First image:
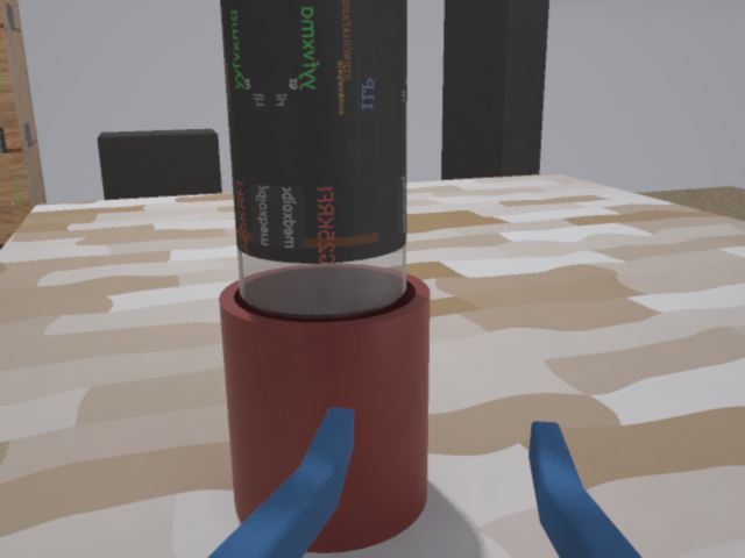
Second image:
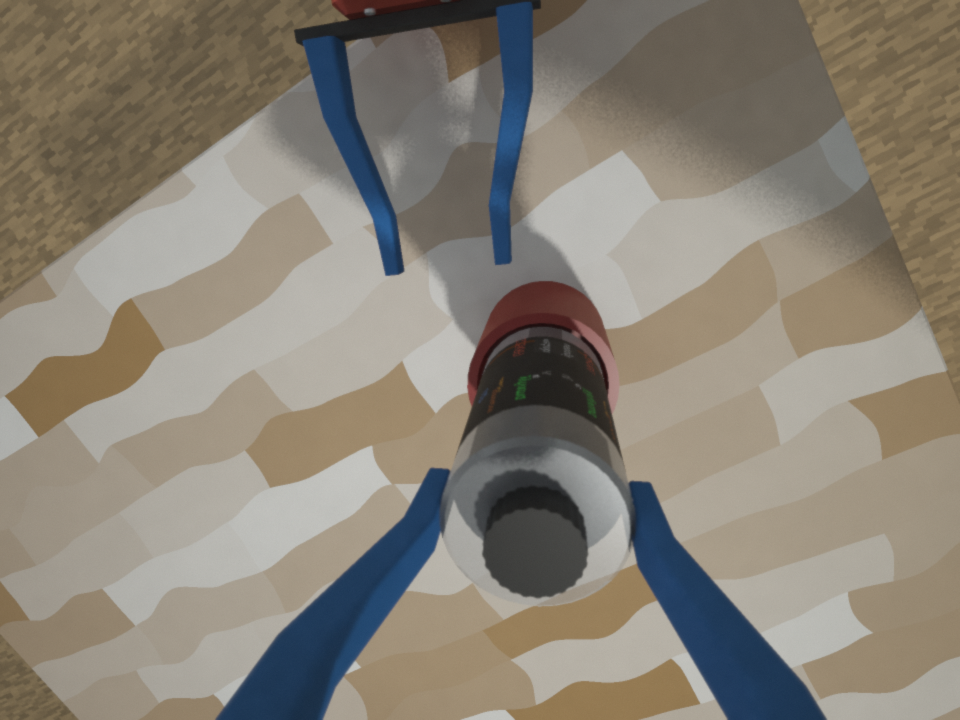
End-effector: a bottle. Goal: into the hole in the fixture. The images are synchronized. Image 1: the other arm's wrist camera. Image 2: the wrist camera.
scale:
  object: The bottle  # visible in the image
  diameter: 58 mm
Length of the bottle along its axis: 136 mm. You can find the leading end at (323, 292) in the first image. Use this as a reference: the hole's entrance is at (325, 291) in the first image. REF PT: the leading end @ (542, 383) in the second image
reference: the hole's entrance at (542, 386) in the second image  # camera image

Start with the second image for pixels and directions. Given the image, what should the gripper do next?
It's lined up and straight, so push it straight in.
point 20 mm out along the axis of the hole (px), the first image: (323, 236)
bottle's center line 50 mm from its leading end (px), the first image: (319, 149)
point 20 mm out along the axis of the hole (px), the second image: (541, 402)
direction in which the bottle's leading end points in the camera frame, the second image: [0.11, -0.31, 0.94]
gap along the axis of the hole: 0.2 mm
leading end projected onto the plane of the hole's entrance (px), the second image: (542, 383)
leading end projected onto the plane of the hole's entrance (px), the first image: (323, 292)
